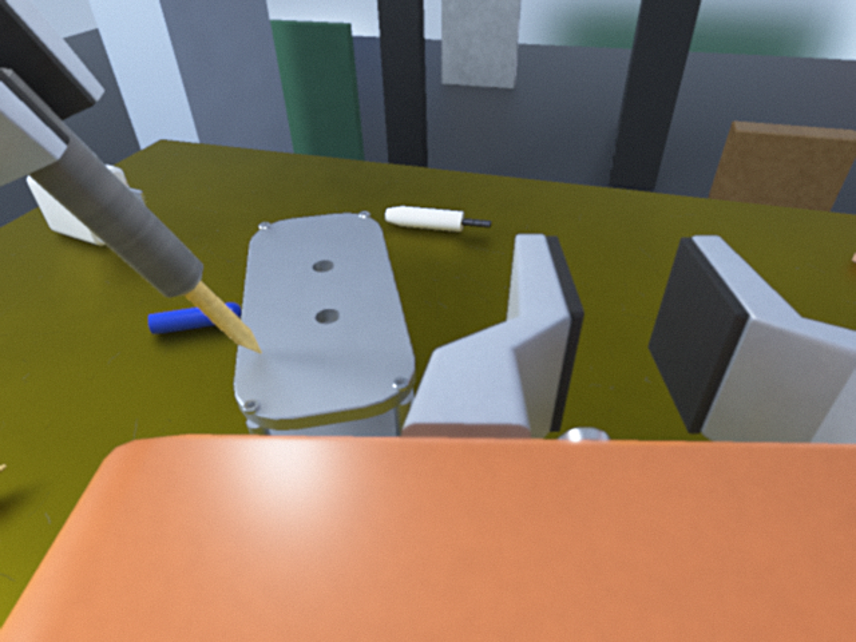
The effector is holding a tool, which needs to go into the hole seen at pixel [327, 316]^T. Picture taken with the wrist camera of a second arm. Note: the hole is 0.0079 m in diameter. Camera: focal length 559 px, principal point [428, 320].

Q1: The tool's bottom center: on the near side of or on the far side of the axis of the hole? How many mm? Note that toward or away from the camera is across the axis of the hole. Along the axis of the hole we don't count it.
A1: 10.8 mm to the near side
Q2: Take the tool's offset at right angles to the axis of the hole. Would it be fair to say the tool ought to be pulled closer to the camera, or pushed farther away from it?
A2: pushed
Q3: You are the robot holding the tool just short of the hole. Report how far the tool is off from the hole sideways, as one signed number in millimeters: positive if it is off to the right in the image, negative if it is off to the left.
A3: -21.5 mm
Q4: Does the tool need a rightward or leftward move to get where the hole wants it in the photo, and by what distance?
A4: Rightward, 21.5 mm
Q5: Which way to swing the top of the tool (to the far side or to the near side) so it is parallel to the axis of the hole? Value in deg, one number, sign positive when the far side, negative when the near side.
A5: 4.4
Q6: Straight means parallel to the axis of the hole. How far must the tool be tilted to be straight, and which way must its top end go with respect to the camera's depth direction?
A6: 4.4 degrees, top end away from the camera
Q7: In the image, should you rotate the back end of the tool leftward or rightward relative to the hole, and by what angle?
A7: Rightward, 22.8°
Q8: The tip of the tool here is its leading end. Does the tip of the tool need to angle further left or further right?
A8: Further left
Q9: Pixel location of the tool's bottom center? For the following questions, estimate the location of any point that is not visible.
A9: [260, 352]
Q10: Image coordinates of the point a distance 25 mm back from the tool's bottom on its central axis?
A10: [204, 299]
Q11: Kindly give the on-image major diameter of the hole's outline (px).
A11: 25
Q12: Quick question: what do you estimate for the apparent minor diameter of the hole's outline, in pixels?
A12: 15
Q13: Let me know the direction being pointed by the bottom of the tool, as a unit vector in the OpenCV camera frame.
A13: [0.37, 0.59, 0.72]
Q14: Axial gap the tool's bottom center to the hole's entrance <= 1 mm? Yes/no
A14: Yes
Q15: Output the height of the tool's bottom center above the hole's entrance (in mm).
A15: 0.3
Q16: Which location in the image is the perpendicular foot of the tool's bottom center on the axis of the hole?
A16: [327, 315]
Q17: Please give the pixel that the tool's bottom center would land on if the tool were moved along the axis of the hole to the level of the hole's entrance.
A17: [261, 353]
